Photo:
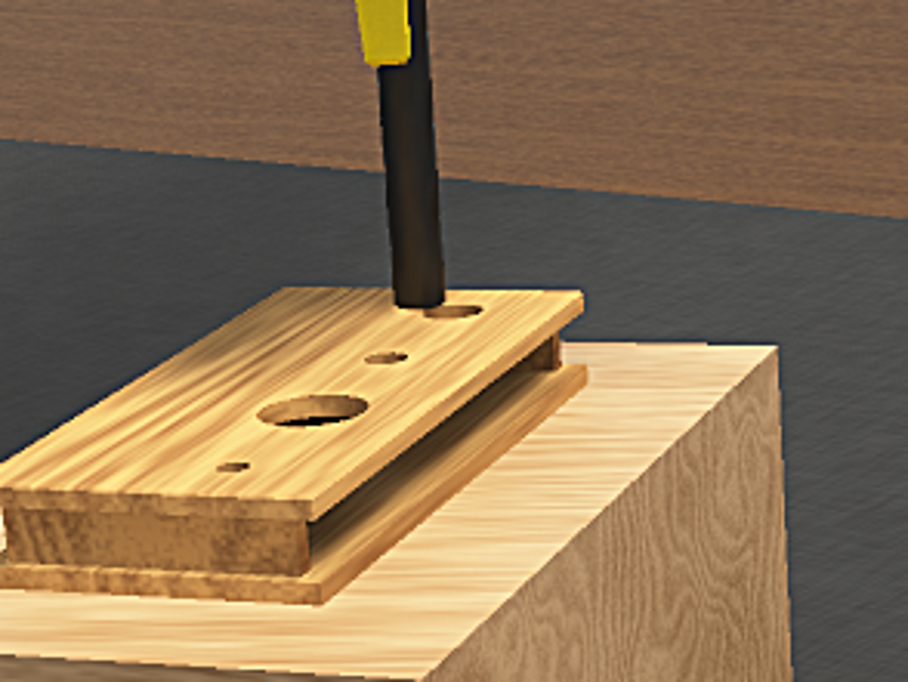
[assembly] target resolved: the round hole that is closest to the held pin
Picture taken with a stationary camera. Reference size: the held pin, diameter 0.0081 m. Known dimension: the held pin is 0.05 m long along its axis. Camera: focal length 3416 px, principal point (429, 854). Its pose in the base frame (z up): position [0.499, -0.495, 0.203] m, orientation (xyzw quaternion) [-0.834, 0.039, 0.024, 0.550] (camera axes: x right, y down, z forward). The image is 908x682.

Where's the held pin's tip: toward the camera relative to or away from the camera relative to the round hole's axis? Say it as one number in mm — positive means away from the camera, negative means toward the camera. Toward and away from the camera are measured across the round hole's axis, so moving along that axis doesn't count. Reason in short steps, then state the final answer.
Leading end at (420, 301), round hole at (452, 311)
Gap along the axis ≈ 0.5 mm
Pushed straight in, it lands at (420, 304)
Its miss has a component of 9.5 px away from the camera
Scale that way ≈ 1.61 px/mm
Offset = 9.5 / 1.61 = 5.9 mm
Answer: 5.9

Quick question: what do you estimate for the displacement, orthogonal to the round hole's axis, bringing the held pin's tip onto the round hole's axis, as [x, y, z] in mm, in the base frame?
[4.8, -6.0, 0.0]

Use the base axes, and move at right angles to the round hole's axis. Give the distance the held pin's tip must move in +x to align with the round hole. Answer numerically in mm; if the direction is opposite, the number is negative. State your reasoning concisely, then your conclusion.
Move right ≈ 4.9 mm, along [1.00, -0.02, 0.00]
Move away from the camera ≈ -5.9 mm, along [0.02, 1.00, 0.00]
x: 4.9 × 1.0 + -5.9 × 0.02 = 4.8 mm
Answer: 4.8

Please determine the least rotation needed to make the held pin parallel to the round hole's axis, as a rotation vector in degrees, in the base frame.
[-5, -1, 0]

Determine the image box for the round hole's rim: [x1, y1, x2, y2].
[422, 303, 483, 319]

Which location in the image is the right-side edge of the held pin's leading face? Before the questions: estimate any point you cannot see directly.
(446, 299)

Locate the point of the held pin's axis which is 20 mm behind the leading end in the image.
(411, 175)

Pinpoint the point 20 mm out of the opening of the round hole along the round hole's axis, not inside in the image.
(442, 181)

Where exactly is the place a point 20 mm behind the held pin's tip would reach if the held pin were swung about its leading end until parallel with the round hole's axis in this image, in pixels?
(409, 172)
